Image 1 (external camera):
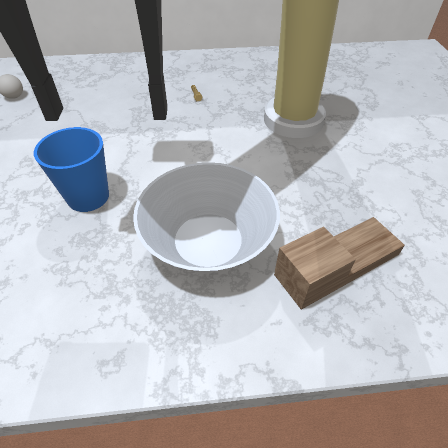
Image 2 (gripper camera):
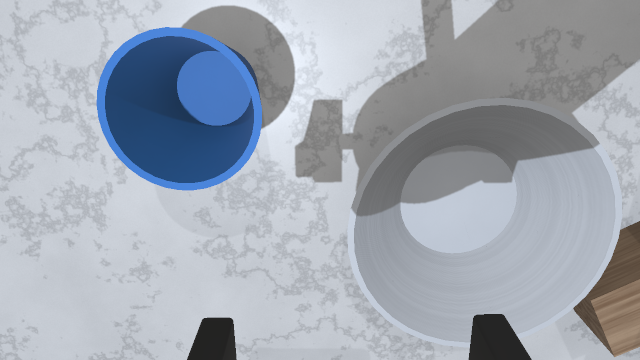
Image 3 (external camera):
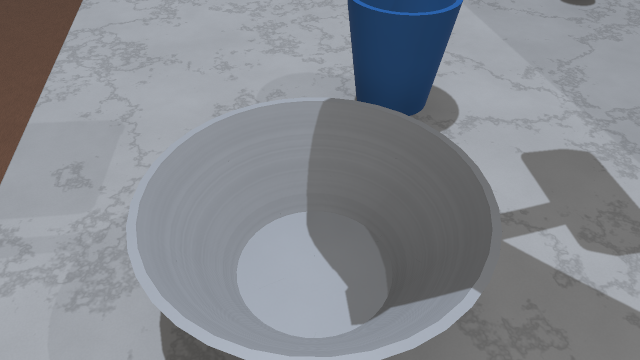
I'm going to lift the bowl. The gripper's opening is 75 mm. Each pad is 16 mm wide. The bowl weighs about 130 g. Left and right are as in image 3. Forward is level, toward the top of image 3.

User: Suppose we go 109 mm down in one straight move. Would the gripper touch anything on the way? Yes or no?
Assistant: No
